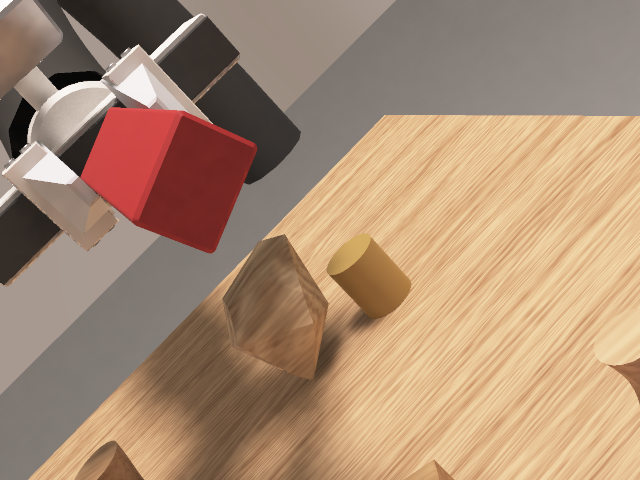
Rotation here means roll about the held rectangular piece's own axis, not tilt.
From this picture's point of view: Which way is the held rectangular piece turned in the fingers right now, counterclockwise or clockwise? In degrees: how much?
counterclockwise, 23°
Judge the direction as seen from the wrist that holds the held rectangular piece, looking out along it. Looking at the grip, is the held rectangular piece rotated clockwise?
yes
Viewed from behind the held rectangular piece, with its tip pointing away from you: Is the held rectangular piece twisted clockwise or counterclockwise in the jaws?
clockwise
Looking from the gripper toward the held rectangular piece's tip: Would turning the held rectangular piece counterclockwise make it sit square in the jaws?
yes
